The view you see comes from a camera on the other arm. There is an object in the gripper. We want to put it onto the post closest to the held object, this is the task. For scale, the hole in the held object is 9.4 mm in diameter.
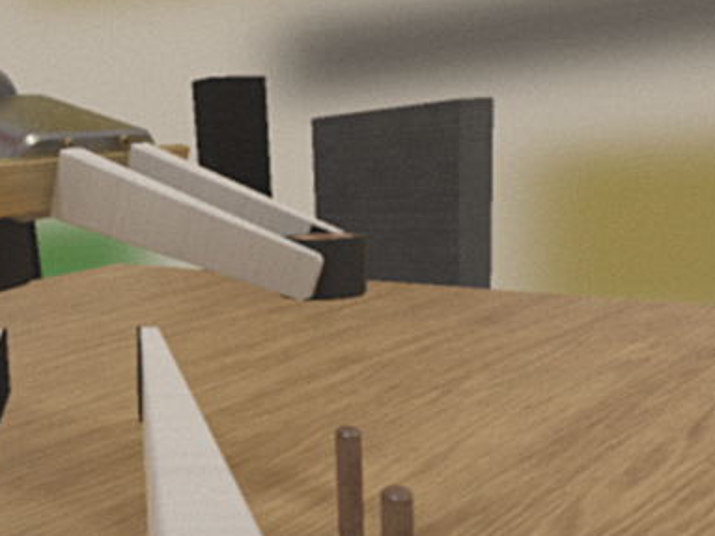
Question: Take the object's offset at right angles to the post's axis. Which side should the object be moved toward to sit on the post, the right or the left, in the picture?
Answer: right
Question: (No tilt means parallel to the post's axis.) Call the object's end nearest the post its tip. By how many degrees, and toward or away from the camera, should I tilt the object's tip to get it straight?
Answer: 2.4 degrees, away from the camera.
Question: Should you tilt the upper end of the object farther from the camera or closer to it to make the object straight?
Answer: closer
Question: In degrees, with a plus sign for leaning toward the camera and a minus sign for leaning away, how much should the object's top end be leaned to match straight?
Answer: +2.4°
